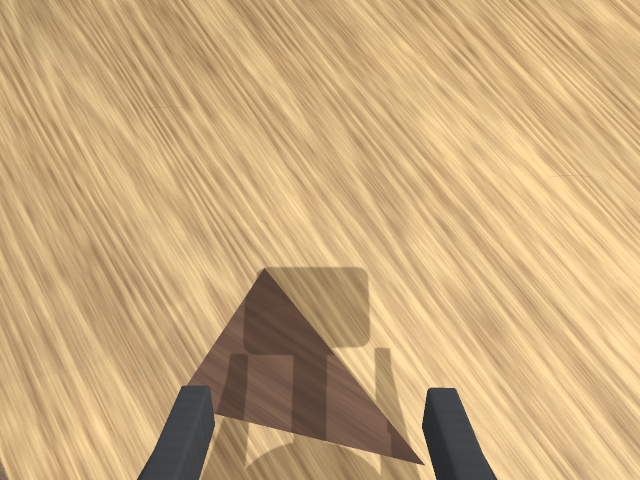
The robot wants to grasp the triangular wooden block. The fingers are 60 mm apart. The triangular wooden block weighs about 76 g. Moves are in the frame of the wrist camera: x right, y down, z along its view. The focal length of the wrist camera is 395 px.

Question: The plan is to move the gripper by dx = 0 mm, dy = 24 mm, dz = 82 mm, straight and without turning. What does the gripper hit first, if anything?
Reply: The triangular wooden block
